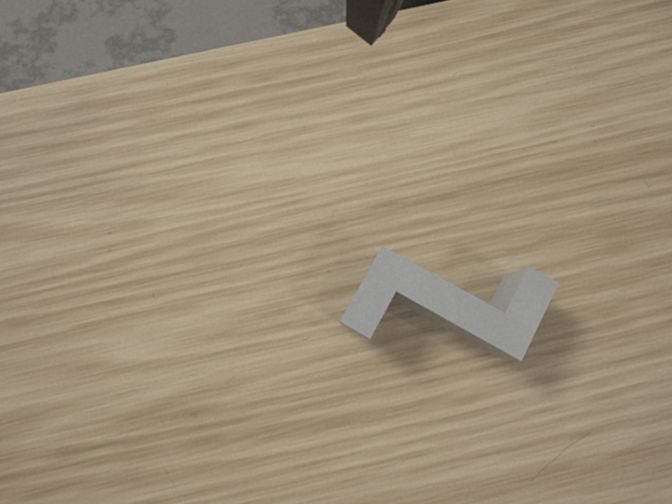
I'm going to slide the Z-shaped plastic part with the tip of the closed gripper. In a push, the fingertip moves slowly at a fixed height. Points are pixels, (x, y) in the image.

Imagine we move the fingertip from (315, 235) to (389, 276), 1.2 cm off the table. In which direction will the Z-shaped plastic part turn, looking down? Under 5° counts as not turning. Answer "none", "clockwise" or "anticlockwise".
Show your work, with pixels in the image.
In the image, it goes mostly right.
The center of mass is at (442, 304).
The push's line passes through the center of mass.
Pushing right, through the center of mass, slides it with almost no turn.
Answer: none
